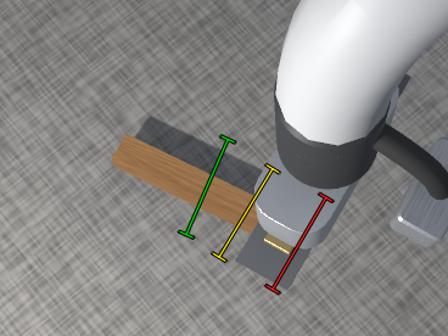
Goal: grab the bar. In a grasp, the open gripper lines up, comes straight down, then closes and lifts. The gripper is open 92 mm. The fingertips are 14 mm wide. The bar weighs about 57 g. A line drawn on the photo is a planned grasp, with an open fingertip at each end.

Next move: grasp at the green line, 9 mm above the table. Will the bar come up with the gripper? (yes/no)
yes
